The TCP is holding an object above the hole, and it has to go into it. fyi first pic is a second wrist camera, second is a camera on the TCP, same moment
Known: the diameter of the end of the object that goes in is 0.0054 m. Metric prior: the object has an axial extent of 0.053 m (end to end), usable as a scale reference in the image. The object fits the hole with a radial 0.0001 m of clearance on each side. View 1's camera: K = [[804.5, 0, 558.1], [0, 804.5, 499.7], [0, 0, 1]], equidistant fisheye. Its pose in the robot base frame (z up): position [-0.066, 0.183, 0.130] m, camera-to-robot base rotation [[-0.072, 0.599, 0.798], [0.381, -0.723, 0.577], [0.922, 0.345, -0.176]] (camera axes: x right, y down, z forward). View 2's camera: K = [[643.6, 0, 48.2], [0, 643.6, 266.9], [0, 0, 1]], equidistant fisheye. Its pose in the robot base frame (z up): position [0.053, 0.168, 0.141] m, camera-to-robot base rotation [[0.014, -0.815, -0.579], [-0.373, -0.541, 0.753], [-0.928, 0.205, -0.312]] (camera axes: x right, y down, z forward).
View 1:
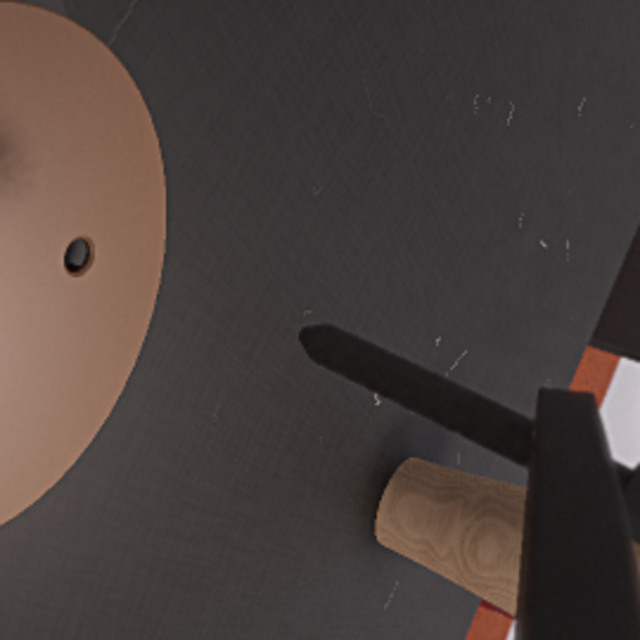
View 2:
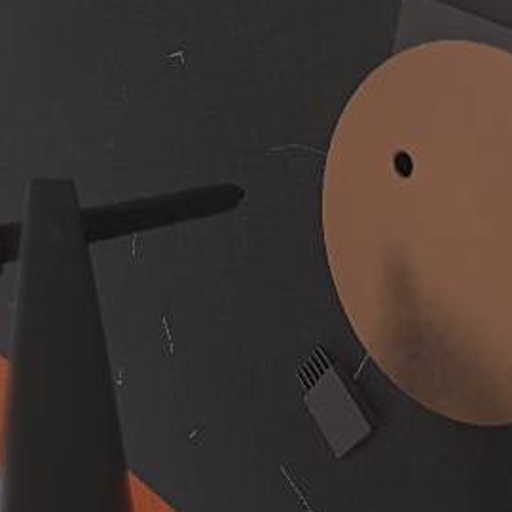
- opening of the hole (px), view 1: [79, 256]
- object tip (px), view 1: [303, 333]
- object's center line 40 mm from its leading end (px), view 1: [580, 469]
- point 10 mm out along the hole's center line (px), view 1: [120, 268]
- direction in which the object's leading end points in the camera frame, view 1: [-0.88, -0.44, 0.19]
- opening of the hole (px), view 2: [401, 165]
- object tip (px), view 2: [240, 193]
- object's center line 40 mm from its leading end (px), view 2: [30, 237]
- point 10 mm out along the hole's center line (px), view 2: [372, 170]
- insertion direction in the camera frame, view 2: [0.93, -0.21, 0.31]
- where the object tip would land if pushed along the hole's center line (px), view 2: [404, 163]
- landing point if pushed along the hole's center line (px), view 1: [78, 262]
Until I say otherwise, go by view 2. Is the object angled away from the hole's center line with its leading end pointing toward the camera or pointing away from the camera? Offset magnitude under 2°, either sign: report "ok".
away
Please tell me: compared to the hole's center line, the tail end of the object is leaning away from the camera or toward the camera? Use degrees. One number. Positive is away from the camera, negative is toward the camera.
-6
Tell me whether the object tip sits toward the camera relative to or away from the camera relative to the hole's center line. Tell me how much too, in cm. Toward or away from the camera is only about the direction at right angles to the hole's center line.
toward, 0.09 cm
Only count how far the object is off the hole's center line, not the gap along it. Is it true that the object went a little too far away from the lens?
No
